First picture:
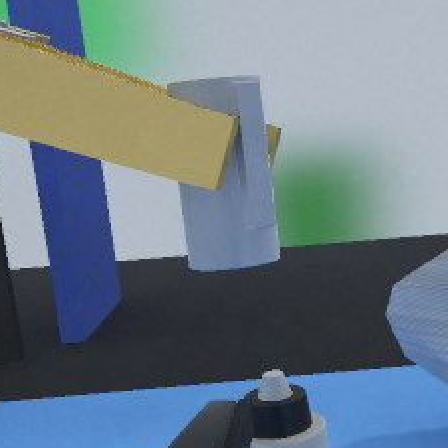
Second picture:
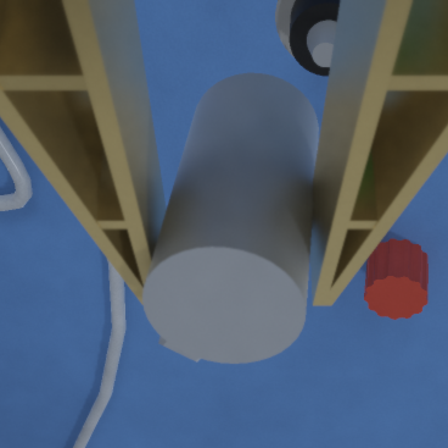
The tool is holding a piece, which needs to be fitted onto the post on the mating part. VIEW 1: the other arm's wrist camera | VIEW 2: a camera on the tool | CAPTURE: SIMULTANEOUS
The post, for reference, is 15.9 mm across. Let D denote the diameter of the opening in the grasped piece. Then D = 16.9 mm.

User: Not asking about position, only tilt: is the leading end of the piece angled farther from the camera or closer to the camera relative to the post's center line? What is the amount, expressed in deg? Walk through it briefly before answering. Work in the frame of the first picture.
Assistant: If it were straight, the piece would be seen about 78° from end-on
It's seen about 82° from end-on
Its back end leans 82 - 78 = 4° farther from the camera, so its leading end points closer to the camera
=> Closer, 4°
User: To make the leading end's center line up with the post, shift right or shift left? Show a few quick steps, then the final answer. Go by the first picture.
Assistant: Leading end at [235, 263], post at [272, 373]
Gap along the axis ≈ 27.8 mm
Pushed straight on, it lands at [249, 386]
Its miss has a component of 24.5 px left
Scale that way ≈ 4.54 px/mm
Offset = 24.5 / 4.54 = 5.4 mm
=> Right
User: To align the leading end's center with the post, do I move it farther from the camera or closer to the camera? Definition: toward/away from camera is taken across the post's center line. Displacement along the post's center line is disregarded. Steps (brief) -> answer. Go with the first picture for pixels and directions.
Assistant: The first picture: leading end at [235, 263], post at [272, 373]
The second picture: leading end at [255, 129], post at [325, 55]
Let g be the gap along the axis, d the offset away from the first picture's camera, and s the offset to the right in the first picture
s ≈ -5.4 mm
In the first picture it looks 24.2 mm out along the axis: 0.95 g + 0.32 d = 24.2
In the second picture it looks -8.3 mm across the axis (right is positive): 0.87 d + 0.49 s = -8.3
Solving: g = 27.7 mm, d = -6.5 mm
=> Farther
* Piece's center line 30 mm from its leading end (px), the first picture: [217, 120]
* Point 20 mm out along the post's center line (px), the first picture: [263, 288]
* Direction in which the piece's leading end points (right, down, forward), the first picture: [0.09, 0.98, 0.17]
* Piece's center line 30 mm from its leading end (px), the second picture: [231, 262]
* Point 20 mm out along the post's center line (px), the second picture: [313, 118]
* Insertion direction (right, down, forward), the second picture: [0.17, -0.71, 0.68]
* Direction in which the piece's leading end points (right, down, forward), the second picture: [0.11, -0.69, 0.71]
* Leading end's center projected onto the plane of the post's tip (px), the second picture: [280, 39]
